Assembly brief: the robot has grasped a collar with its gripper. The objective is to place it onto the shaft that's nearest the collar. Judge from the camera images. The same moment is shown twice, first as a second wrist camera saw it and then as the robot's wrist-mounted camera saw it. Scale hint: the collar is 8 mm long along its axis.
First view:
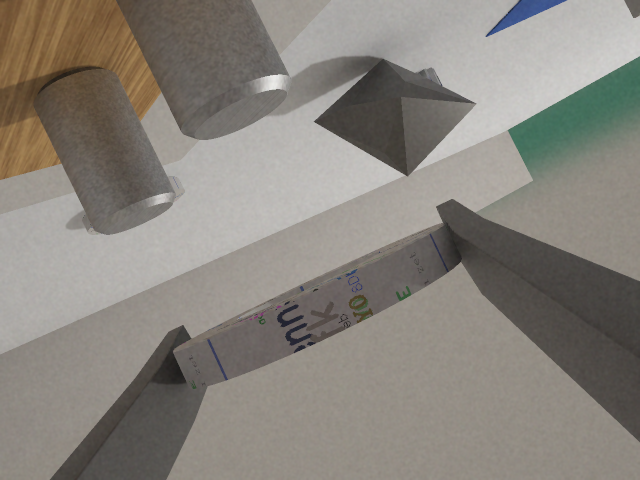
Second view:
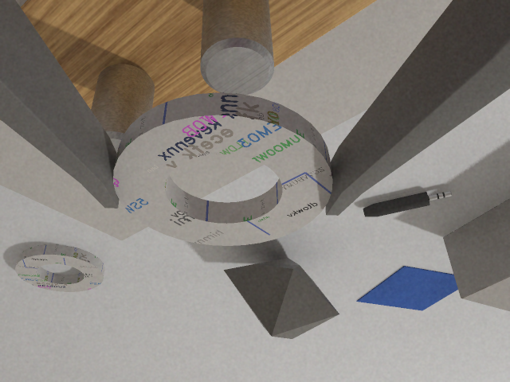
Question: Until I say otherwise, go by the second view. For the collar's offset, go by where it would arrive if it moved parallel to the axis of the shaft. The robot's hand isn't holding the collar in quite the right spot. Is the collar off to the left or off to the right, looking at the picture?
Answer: It's off to the left.
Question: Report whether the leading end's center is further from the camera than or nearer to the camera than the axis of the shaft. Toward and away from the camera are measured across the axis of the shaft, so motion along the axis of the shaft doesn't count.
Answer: Further
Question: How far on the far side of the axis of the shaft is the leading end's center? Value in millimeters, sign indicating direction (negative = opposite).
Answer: 5
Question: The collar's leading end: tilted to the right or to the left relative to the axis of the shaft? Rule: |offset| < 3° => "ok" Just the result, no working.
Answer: ok
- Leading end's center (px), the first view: (309, 284)
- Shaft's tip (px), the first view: (241, 115)
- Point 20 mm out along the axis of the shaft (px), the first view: (284, 202)
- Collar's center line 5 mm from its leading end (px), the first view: (319, 306)
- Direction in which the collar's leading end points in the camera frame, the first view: [-0.42, -0.91, 0.03]
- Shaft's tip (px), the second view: (237, 72)
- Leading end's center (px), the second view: (224, 170)
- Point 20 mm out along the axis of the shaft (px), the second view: (238, 115)
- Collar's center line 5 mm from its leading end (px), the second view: (224, 183)
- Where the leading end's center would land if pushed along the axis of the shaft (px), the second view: (225, 84)
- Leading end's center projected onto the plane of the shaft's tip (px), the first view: (231, 128)
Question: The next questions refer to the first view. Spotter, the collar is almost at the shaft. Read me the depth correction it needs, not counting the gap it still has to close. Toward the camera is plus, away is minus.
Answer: +6 mm
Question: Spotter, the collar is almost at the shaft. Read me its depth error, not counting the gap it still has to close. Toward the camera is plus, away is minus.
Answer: -6 mm
